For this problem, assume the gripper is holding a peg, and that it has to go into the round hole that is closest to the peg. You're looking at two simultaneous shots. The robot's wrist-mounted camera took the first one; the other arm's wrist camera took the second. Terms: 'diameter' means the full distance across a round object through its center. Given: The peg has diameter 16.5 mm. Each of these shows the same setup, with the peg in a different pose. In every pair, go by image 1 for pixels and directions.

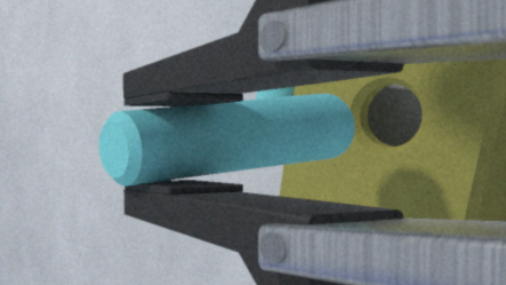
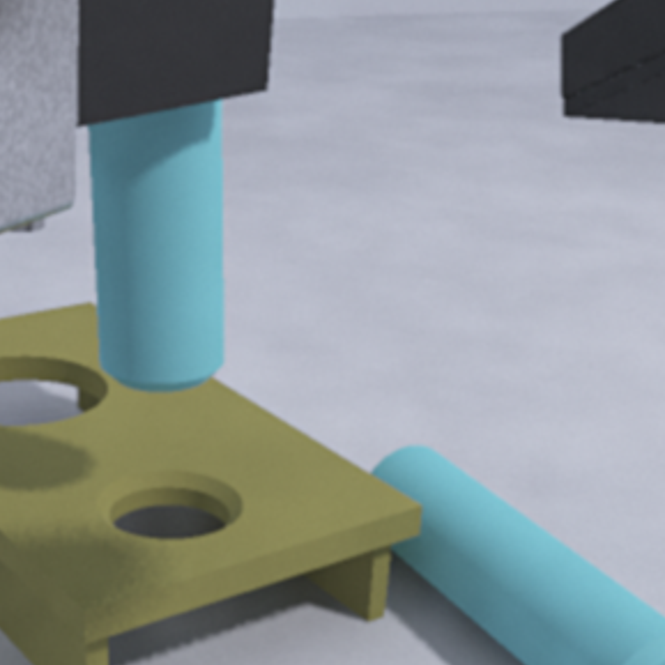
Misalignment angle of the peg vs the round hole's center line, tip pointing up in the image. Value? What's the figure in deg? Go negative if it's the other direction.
2.7

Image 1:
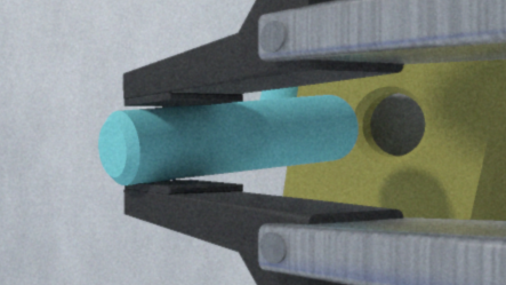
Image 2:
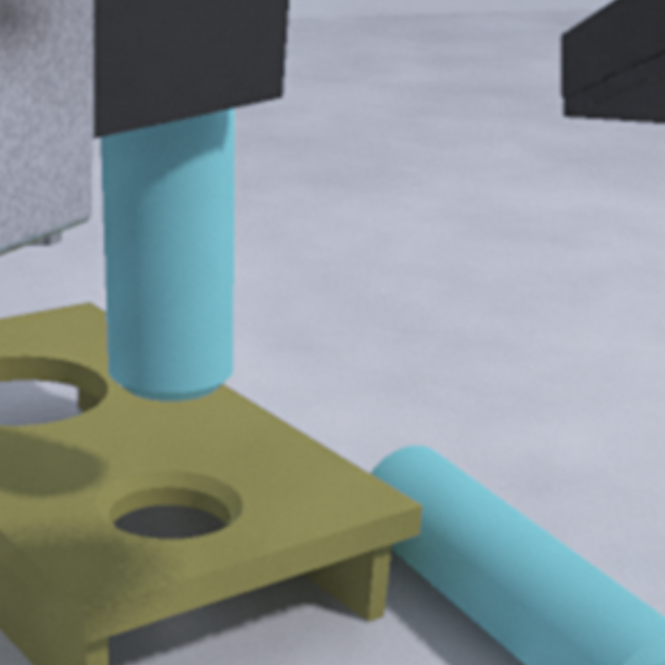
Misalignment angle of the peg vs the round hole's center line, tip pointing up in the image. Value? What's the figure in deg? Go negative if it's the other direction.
2.6

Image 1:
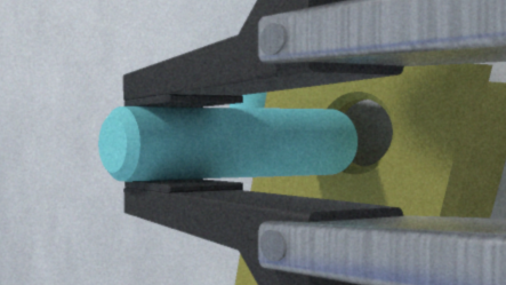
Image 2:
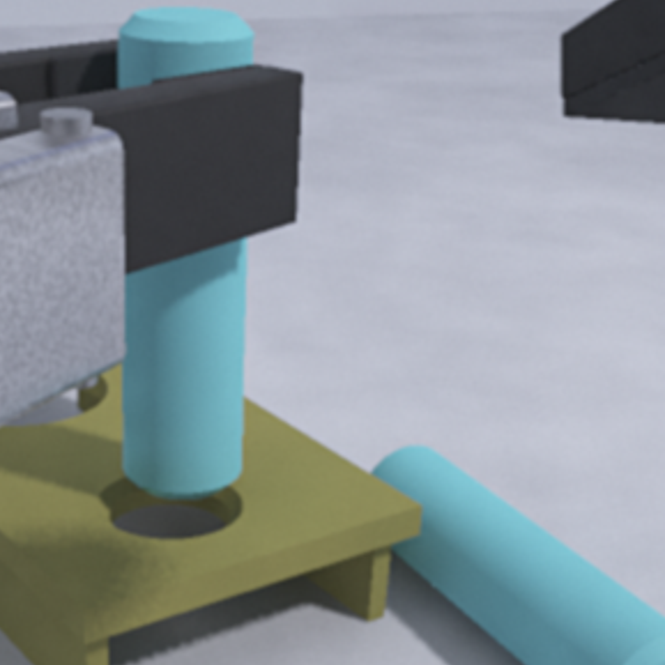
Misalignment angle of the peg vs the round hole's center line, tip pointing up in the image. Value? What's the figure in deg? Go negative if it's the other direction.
0.8

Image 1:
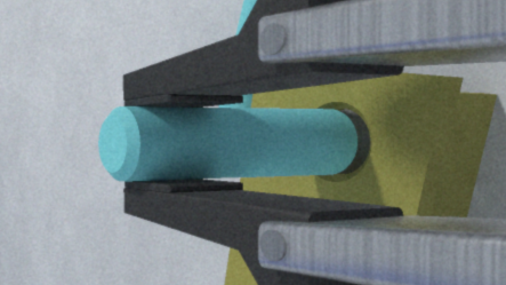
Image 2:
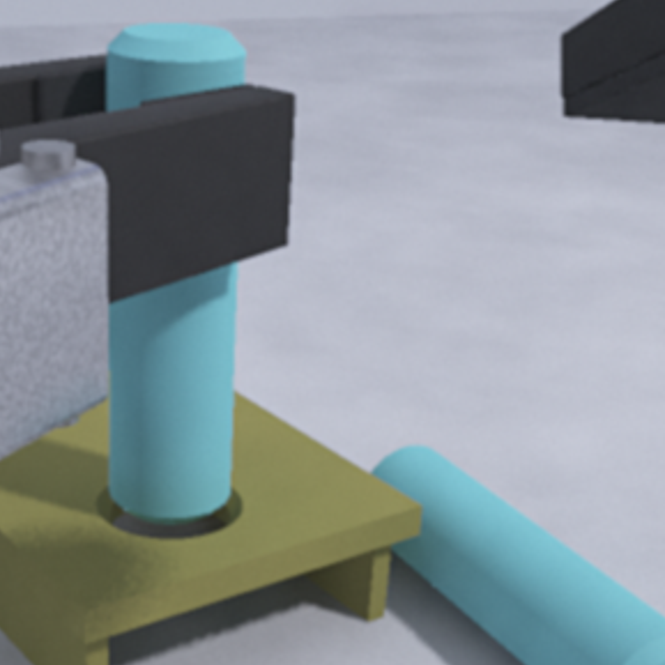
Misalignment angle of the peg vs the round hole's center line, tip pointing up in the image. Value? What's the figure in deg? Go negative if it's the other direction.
0.0

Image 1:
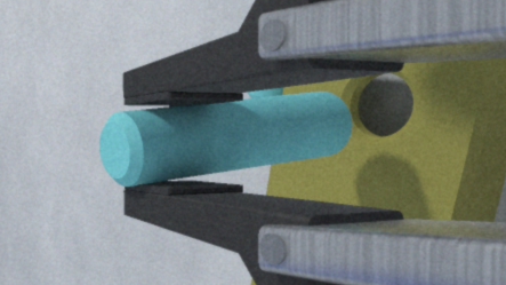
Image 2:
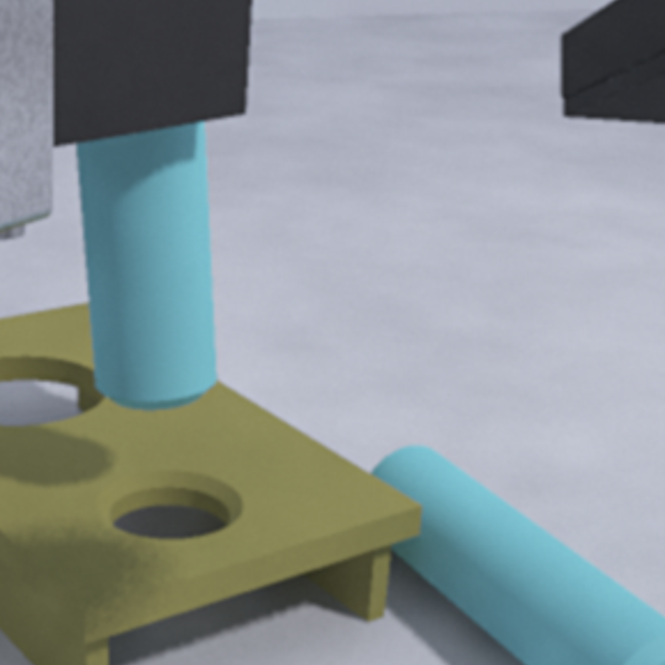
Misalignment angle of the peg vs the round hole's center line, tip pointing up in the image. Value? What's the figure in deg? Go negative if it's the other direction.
5.6

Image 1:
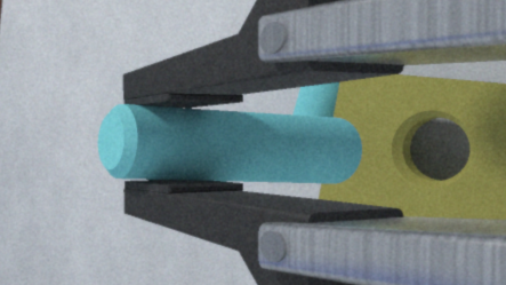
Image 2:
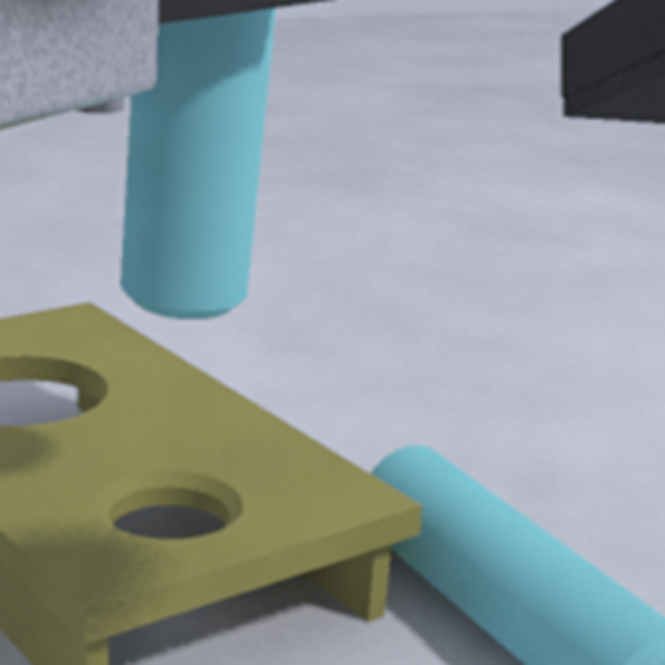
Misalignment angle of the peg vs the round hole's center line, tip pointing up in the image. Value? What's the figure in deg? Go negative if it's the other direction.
-2.7
